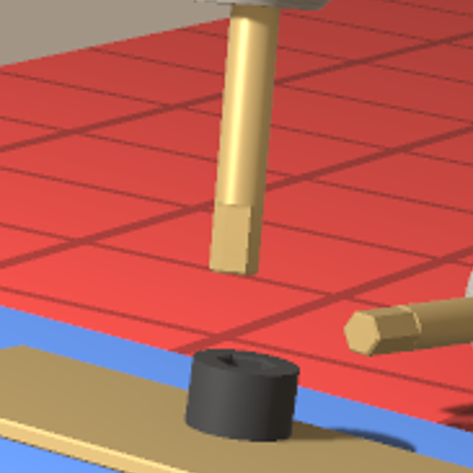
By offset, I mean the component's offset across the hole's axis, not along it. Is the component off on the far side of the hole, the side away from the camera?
Yes

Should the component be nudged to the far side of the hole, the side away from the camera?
No

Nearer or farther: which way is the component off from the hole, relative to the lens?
Farther

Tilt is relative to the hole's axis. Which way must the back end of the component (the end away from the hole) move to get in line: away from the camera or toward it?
Toward it

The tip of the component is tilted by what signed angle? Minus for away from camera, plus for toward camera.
+9°

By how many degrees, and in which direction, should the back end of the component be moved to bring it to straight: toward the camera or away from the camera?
9°, toward the camera

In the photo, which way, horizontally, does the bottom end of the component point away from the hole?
Right

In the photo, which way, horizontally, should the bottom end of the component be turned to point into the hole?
Left

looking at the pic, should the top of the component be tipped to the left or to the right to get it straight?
right

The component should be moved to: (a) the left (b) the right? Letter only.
b

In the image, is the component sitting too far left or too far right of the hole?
Left
